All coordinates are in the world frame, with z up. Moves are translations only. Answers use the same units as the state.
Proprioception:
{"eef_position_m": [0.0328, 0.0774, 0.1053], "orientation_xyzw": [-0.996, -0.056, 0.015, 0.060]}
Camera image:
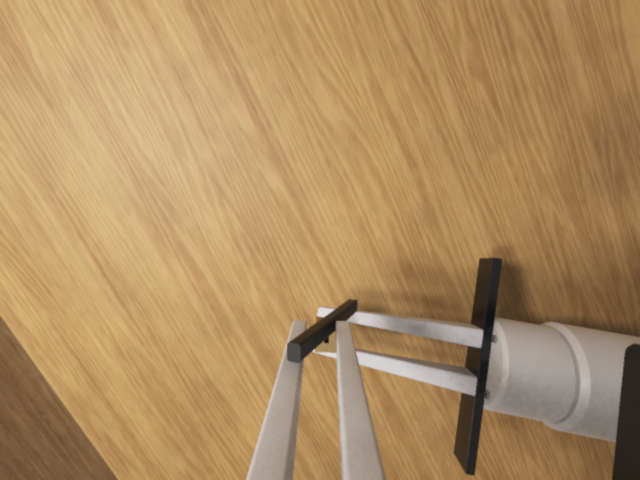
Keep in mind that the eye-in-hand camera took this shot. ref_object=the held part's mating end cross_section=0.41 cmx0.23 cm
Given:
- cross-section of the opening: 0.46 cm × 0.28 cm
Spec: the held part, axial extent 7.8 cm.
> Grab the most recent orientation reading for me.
[-0.996, -0.056, 0.015, 0.060]
